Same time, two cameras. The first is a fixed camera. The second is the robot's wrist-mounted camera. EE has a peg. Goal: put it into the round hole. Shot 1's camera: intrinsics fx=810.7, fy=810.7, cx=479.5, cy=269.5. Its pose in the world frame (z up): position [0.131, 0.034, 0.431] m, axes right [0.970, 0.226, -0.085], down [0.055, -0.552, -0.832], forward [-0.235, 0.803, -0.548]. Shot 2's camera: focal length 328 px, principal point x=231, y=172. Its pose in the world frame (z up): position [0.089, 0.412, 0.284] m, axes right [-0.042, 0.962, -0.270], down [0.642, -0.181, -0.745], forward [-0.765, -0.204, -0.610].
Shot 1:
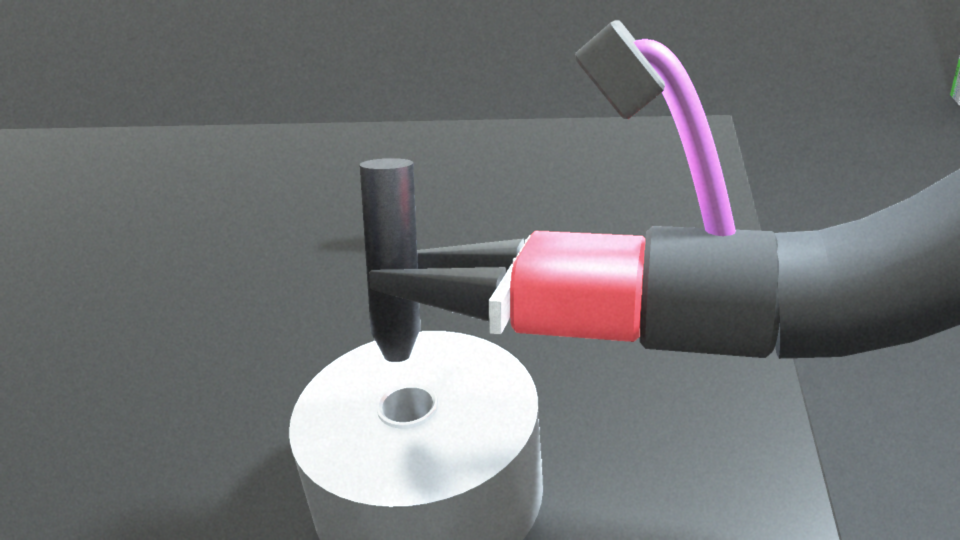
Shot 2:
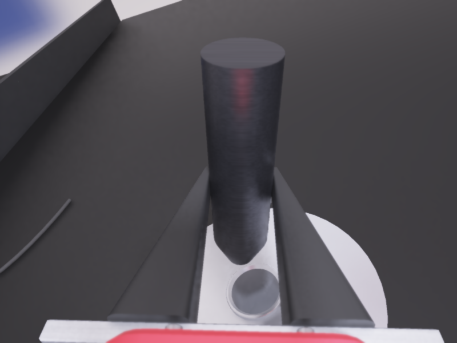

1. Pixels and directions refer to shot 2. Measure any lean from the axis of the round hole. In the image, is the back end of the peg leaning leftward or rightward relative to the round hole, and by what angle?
Rightward, 14.0°

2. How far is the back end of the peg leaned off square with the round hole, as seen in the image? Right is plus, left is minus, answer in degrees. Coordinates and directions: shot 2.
14.0°

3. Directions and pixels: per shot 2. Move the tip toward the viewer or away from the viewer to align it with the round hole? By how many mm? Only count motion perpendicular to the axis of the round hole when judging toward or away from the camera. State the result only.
toward, 1 mm

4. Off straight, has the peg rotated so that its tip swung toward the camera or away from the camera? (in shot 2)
Away from the camera

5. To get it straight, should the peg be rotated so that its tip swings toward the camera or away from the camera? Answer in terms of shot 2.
Toward the camera
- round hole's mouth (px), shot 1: x=407, y=402
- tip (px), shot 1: x=397, y=357
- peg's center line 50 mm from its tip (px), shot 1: x=392, y=275
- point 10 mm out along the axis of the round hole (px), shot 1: x=404, y=389
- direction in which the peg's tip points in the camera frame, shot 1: [0.02, 0.95, 0.32]
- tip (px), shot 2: x=240, y=253
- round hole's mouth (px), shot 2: x=254, y=288
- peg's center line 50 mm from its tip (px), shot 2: x=241, y=188
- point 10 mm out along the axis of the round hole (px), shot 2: x=250, y=279
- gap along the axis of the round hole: 35 mm
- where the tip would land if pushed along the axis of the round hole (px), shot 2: x=254, y=286
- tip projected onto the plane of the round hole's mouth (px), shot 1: x=405, y=402

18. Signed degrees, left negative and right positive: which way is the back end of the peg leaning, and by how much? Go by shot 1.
+6.5°

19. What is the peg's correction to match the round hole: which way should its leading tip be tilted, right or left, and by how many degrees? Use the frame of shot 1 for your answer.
Right, 6.5 degrees
